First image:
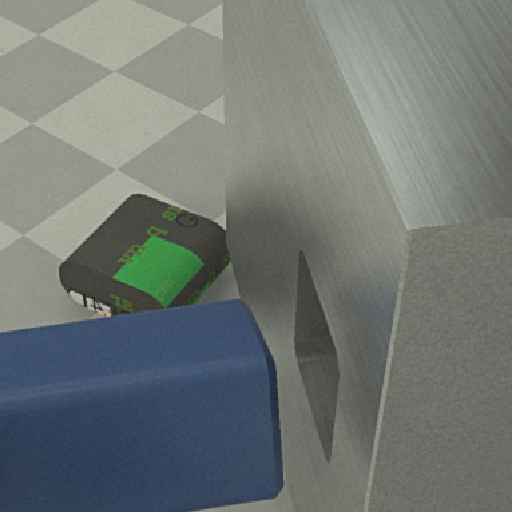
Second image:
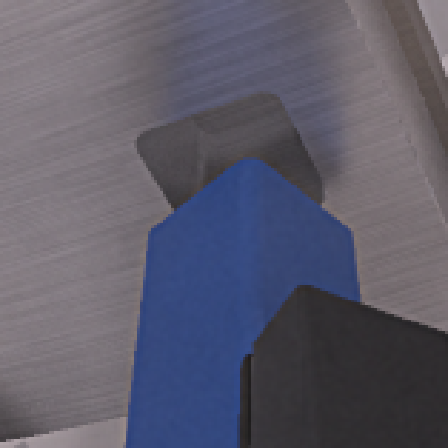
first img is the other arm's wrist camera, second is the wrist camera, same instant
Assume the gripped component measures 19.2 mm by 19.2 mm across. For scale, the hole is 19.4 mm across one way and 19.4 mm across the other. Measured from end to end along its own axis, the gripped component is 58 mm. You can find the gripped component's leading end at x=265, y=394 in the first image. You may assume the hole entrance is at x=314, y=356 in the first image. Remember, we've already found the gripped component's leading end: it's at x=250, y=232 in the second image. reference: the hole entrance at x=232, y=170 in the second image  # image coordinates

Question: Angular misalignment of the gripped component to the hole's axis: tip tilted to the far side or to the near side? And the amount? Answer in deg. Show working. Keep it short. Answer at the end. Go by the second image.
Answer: Tip at x=250, y=232
10 mm back along its center line: x=250, y=288
If it were straight, that would be at x=249, y=289
The difference has a component of 0.3 px to the near side
At about 6.02 px/mm, that's 0.3 / 6.02 = 0.0 mm
Its rear end leans asin(0.0 / 10) = 0° that way
Answer: 0°
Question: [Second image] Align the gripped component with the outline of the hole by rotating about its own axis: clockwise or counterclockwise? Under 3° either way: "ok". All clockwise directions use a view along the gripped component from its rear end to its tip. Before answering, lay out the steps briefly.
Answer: Across its tip, its midline runs from x=200, y=195 to x=297, y=267
Matched to the hole, that would run from x=222, y=184 to x=277, y=277
So it's rolled about 22° counterclockwise
Answer: Clockwise
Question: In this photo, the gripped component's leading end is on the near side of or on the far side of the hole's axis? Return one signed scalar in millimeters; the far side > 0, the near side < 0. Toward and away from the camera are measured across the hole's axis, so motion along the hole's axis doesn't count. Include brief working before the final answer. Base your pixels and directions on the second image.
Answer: The second image: tip at x=250, y=232, hole at x=232, y=170
The first image: tip at x=265, y=394, hole at x=314, y=356
Let g be the gap along the axis, d the offset away from the second image's camera, and s the offset to the right in the second image
s ≈ 2.4 mm
In the second image it looks 7.6 mm out along the axis: 0.62 g + 0.78 d - 0.01 s = 7.6
In the first image it looks 6.5 mm out along the axis: 0.98 g + 0.18 d - 0.05 s = 6.5
Solving: g = 5.8 mm, d = 5.2 mm
Answer: 5.2
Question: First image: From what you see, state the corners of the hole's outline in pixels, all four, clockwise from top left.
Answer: x=299, y=240, x=340, y=364, x=329, y=471, x=293, y=350
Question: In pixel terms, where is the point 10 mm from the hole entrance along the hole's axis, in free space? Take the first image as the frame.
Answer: x=230, y=367
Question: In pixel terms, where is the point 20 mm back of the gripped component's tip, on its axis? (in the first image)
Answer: x=101, y=418
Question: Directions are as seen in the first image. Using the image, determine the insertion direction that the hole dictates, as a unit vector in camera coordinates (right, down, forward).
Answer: [0.99, -0.13, 0.07]
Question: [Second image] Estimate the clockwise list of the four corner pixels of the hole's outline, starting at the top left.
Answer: x=128, y=137, x=274, y=86, x=333, y=202, x=195, y=245
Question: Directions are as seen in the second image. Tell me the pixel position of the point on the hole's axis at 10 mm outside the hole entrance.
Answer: x=230, y=223
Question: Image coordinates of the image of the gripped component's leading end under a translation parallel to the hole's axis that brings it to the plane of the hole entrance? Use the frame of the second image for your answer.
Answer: x=251, y=202
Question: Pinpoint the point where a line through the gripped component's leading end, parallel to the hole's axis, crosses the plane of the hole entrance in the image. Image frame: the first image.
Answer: x=312, y=387
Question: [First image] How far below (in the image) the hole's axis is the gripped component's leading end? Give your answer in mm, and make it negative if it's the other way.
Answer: 3.6
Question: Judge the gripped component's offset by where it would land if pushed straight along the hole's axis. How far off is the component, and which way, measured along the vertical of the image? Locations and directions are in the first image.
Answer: 3.6 mm toward the bottom
